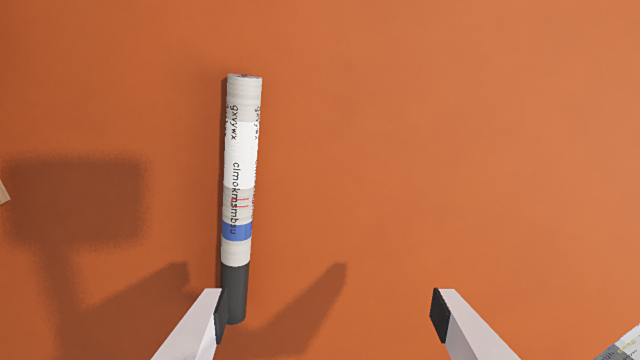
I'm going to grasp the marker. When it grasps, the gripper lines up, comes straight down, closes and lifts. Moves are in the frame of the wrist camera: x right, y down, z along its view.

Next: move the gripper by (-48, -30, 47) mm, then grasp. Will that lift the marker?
No

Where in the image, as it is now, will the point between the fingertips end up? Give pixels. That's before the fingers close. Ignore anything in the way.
(233, 212)

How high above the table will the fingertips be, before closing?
16 mm

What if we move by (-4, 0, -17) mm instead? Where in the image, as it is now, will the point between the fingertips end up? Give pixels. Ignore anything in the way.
(318, 318)

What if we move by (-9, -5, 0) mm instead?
(307, 288)

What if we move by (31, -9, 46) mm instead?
(387, 253)

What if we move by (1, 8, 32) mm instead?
(330, 295)

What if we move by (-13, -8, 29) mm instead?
(301, 263)

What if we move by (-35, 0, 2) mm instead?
(241, 300)

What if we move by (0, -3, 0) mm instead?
(330, 293)

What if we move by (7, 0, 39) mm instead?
(342, 275)
